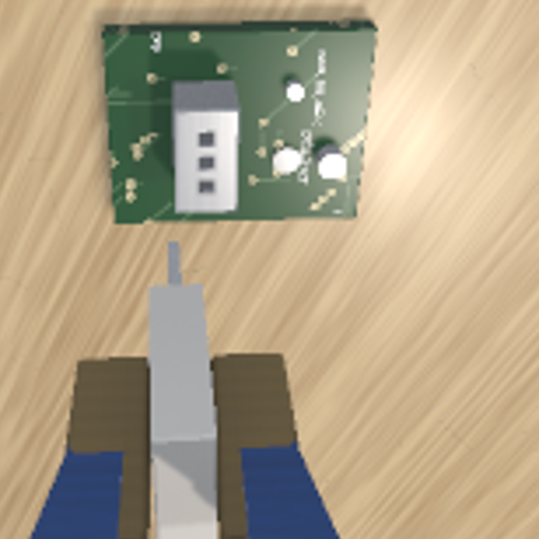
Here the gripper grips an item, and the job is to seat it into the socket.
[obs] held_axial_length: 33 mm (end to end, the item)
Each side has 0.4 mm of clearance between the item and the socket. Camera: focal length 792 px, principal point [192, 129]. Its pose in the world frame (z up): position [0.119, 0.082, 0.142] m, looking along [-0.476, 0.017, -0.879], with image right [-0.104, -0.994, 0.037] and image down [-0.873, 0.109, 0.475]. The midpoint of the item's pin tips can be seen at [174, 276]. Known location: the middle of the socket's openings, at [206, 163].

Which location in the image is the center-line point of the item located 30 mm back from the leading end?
[184, 471]

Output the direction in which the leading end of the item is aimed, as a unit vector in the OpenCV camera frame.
[-0.05, -0.47, 0.88]

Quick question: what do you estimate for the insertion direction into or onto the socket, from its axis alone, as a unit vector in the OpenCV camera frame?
[-0.04, -0.47, 0.88]

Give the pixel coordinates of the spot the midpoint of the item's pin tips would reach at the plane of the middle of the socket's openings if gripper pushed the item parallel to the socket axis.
[170, 125]

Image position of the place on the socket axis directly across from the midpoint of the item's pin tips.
[223, 321]

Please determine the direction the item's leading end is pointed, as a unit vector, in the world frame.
[0.00, 0.02, -1.00]

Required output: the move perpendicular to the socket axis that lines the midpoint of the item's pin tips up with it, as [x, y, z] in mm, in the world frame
[-8.6, -5.7, 0.0]

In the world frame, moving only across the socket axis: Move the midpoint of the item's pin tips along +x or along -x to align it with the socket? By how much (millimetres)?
-x, 8.6 mm

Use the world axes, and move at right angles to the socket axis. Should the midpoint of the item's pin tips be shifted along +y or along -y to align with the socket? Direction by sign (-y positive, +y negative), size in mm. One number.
+5.7

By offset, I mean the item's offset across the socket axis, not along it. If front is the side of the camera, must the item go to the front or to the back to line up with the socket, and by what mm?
To the back, 8.3 mm.

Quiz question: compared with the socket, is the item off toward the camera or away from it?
Toward it
